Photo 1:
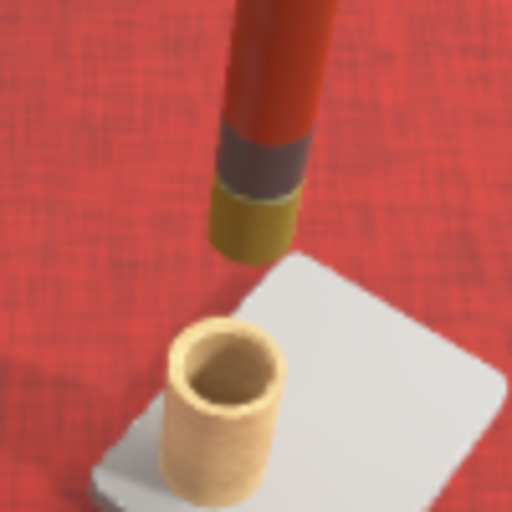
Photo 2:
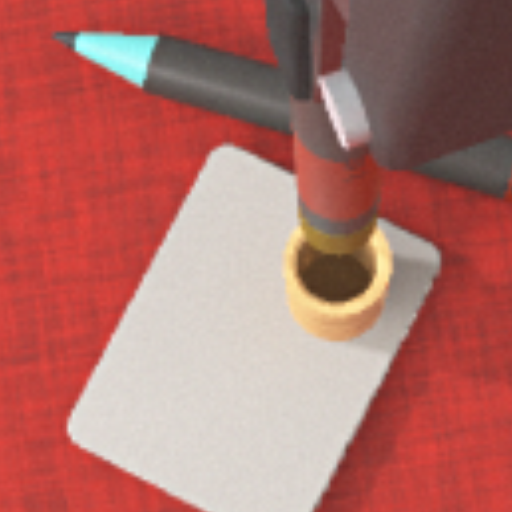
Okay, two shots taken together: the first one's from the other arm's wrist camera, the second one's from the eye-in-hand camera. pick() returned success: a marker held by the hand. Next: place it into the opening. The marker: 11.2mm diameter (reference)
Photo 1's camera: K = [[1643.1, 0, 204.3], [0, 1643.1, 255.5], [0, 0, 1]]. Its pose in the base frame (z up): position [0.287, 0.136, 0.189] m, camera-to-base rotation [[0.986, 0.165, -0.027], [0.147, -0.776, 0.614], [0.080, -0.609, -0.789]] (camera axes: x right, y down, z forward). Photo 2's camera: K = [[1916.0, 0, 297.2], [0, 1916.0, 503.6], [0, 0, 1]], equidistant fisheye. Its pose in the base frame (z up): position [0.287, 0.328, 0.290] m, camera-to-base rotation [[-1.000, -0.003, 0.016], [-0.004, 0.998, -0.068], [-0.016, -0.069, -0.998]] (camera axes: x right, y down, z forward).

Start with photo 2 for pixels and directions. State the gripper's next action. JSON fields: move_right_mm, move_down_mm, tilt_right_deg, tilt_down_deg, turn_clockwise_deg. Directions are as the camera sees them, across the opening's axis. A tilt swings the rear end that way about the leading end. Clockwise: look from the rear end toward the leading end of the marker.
{"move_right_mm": 0.0, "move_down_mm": 0.4, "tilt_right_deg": 0, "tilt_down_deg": 0, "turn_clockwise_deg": 0}
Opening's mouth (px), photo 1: (227, 366)
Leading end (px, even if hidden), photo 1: (248, 235)
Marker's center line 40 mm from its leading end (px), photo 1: (285, 9)
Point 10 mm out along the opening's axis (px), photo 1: (234, 326)
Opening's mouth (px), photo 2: (337, 262)
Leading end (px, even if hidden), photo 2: (338, 217)
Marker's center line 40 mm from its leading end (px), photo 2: (340, 147)
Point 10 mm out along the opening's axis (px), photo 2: (337, 249)
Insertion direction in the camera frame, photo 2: [0.02, 0.07, 1.00]
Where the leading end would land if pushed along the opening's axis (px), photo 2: (337, 259)
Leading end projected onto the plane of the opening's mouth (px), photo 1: (227, 368)
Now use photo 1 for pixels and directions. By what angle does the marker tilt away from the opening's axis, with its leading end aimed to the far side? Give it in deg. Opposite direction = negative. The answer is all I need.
0
